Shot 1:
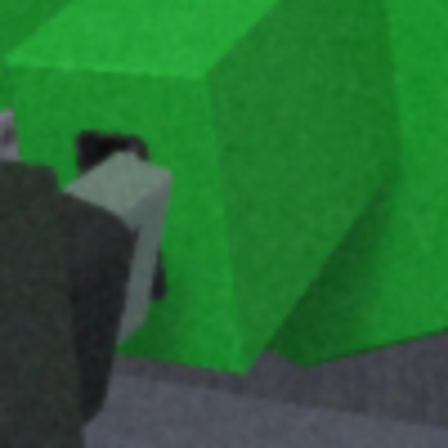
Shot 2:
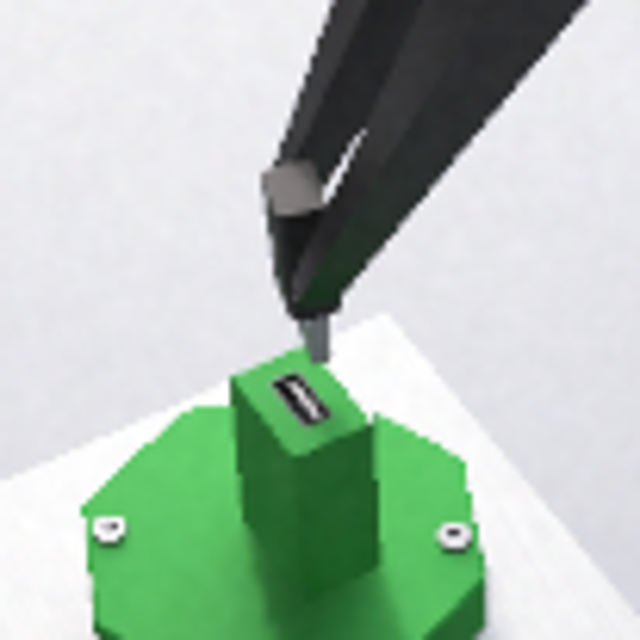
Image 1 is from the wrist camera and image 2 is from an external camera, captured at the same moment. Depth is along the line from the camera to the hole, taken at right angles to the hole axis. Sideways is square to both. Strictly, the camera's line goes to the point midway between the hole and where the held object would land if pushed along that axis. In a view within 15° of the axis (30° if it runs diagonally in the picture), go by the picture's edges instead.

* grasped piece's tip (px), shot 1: (131, 236)
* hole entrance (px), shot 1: (120, 215)
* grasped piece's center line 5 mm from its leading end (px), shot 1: (101, 259)
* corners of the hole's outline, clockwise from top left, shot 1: (79, 136), (141, 142), (161, 295), (100, 286)
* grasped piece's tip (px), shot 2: (315, 343)
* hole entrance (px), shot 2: (301, 399)
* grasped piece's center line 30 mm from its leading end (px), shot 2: (298, 219)
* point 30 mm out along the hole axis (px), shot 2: (293, 288)
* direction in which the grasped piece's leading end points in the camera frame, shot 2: [0.10, 0.78, 0.62]
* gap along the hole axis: 9.2 mm
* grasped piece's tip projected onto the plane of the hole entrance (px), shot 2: (318, 376)
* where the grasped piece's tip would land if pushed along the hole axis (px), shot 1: (180, 182)

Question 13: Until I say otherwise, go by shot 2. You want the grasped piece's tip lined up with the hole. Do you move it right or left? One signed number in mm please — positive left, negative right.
3.4

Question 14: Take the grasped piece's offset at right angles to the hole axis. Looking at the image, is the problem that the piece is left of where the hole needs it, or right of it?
It's right of it.

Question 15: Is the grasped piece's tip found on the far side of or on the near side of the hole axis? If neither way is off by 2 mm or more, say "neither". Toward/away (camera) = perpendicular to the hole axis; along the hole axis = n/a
far side

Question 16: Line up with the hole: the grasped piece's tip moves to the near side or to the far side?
near side

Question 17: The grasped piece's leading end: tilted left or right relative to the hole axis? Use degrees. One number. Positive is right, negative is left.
3.3

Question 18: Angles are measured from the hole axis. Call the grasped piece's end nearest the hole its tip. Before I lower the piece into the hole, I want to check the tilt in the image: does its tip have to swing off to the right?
No

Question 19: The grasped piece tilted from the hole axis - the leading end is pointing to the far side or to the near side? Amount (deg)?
near side, 6.2°

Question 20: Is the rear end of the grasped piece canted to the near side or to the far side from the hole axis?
far side

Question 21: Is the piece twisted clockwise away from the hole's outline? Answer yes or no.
Yes

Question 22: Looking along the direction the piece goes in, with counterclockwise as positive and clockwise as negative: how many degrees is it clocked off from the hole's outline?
-15.8°
